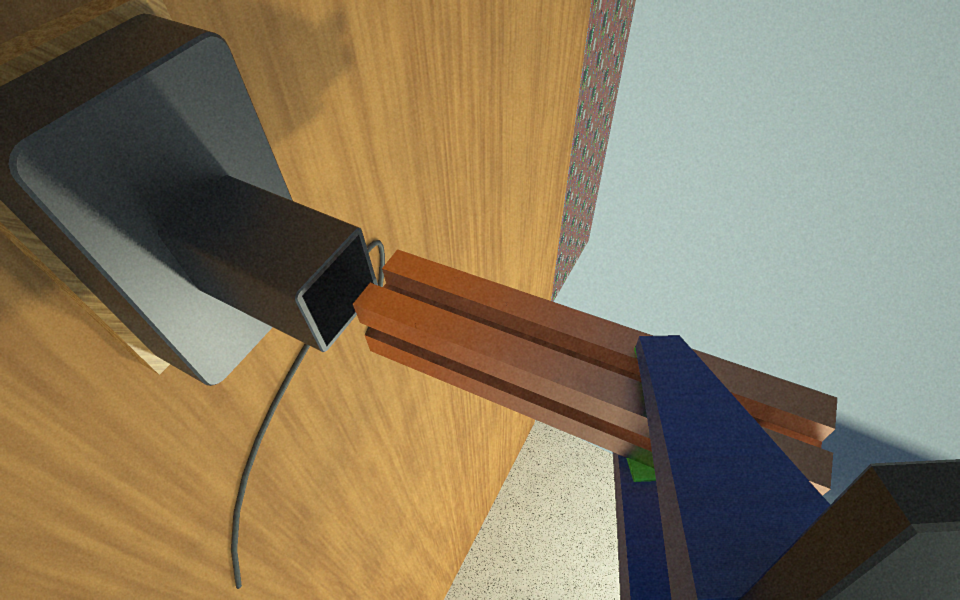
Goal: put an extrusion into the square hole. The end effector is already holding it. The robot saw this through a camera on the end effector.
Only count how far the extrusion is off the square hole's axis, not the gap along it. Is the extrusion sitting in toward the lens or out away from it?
out

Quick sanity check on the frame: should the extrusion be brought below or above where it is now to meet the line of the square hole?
Below

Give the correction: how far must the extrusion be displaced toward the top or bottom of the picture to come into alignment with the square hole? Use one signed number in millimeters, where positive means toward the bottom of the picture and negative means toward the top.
+2 mm

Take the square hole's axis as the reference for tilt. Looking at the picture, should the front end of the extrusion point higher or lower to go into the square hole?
higher

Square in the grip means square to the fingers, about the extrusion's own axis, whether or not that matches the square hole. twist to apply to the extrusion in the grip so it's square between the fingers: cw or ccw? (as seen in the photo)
cw

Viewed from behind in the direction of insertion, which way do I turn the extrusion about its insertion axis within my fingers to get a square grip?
Clockwise

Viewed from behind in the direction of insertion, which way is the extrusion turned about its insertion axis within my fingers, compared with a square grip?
Anticlockwise
